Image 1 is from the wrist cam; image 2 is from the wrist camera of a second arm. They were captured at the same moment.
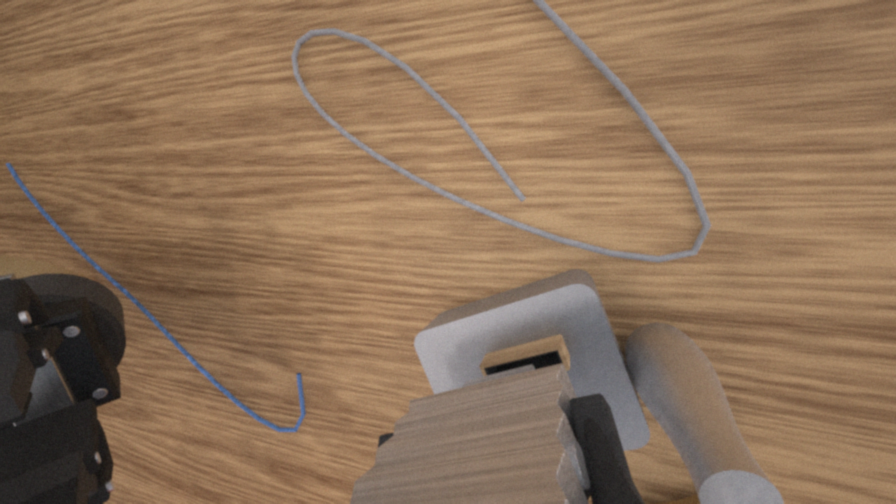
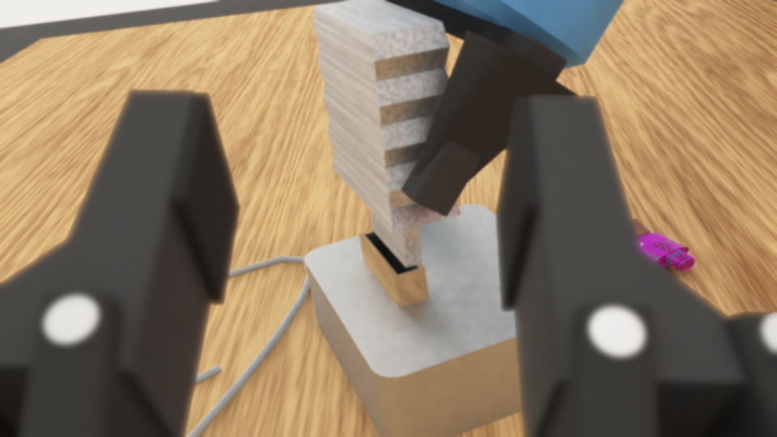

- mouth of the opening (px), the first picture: [522, 367]
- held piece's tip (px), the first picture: [500, 378]
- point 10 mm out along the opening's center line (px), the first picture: [519, 380]
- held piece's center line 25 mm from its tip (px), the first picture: [489, 419]
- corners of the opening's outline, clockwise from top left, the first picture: [486, 369], [556, 352], [561, 365], [491, 381]
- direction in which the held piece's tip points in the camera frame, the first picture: [0.28, -0.22, 0.94]
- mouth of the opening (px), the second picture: [390, 250]
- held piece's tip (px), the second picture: [396, 247]
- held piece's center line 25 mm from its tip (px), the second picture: [389, 176]
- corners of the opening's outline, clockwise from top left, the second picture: [368, 235], [382, 230], [415, 267], [399, 272]
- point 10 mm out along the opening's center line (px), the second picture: [386, 224]
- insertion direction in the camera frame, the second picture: [0.13, 0.88, 0.45]
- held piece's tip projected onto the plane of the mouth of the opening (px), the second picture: [398, 261]
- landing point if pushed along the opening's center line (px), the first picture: [503, 371]
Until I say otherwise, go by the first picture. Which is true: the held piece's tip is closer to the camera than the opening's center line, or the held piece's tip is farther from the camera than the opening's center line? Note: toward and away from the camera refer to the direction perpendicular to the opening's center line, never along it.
farther
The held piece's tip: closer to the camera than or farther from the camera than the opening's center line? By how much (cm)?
0.50 cm farther
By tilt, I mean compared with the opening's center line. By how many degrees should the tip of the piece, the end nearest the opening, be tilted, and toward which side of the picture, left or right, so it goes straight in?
3° to the right
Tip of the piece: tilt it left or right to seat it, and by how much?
Right by 3°
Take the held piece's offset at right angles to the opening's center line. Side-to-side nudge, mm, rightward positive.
6.8 mm
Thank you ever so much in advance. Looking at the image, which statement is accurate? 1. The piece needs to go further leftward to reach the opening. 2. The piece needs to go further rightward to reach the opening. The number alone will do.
2
